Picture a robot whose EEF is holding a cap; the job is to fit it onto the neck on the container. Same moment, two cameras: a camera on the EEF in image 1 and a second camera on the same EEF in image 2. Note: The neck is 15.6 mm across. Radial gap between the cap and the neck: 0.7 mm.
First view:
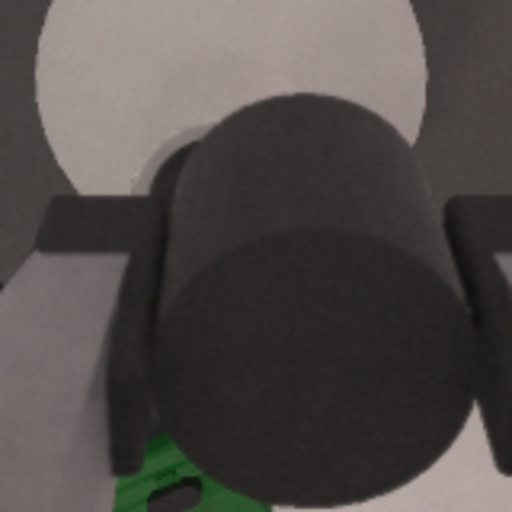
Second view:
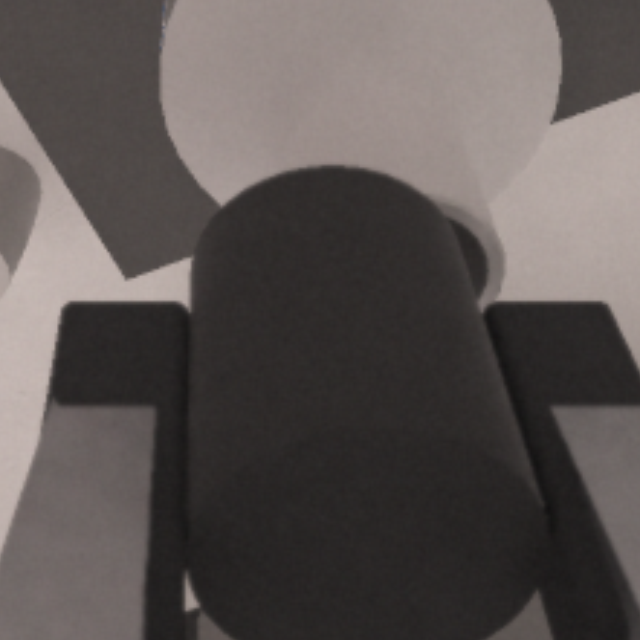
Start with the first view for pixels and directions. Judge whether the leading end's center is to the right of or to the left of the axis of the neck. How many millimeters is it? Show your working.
Leading end at x=302, y=211, neck at x=224, y=207
Gap along the axis ≈ 0.2 mm
Pushed straight on, it lands at x=301, y=210
Its miss has a component of 77.1 px right
Scale that way ≈ 12.1 px/mm
Offset = 77.1 / 12.1 = 6.4 mm
Final answer: 6.4 mm right
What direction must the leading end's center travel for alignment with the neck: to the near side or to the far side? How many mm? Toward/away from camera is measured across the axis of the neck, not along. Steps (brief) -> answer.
The first view: leading end at x=302, y=211, neck at x=224, y=207
The second view: leading end at x=325, y=274, neck at x=406, y=276
Let g be the gap along the axis, d the offset away from the first view's camera, and s the offset to the right in the first view
s ≈ 6.4 mm
In the first view it looks 0.0 mm out along the axis: 0.44 g + 0.9 d - 0.07 s = 0.0
In the second view it looks -1.4 mm out along the axis: 0.68 g - 0.71 d - 0.18 s = -1.4
Solving: g = 0.1 mm, d = 0.4 mm
Final answer: 0.4 mm to the near side
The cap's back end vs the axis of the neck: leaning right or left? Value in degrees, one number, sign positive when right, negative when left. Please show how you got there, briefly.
Leading end at x=302, y=211
20 mm back along its center line: x=312, y=343
If it were straight, that would be at x=312, y=343
The difference has a component of 0.0 px right
At about 14.92 px/mm, that's 0.0 / 14.92 = 0.0 mm
Its back end leans asin(0.0 / 20) = 0° that way
Final answer: 0
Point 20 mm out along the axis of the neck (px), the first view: x=217, y=337
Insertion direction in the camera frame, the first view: [0.00, -0.38, 0.93]
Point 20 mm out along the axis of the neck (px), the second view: x=461, y=501
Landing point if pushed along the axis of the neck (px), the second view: x=325, y=273
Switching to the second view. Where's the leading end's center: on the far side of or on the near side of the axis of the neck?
Near side
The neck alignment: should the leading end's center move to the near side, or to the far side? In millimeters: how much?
1.7 mm to the far side
